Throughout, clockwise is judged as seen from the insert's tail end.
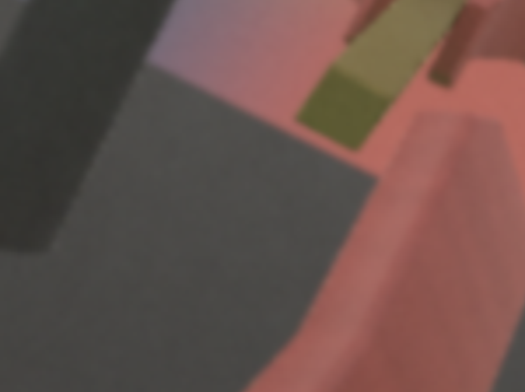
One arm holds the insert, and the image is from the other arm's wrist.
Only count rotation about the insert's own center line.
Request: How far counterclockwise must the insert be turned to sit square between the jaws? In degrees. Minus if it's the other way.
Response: -5
